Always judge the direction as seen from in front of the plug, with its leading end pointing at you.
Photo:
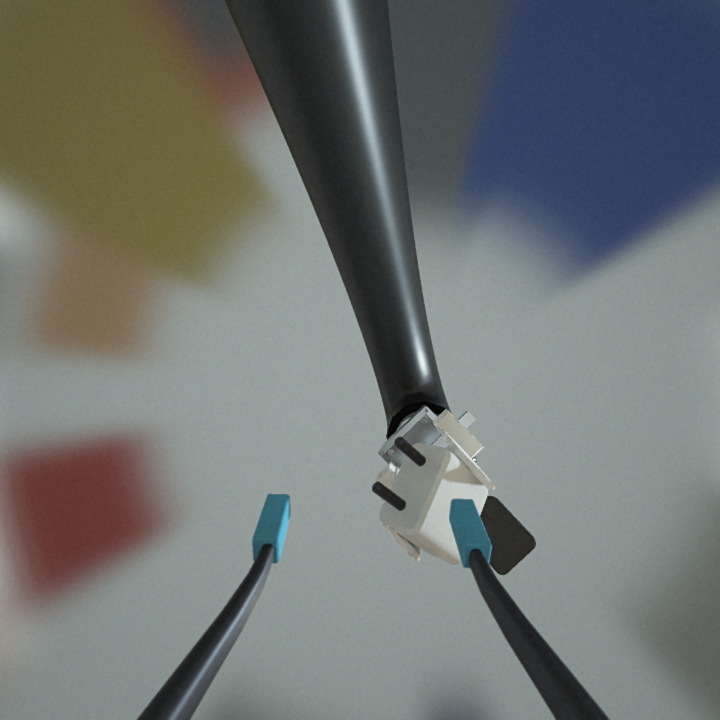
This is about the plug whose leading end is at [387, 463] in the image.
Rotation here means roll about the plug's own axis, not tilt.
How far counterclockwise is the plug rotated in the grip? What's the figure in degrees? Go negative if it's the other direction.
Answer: 29
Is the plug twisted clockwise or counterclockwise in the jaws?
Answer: Counterclockwise
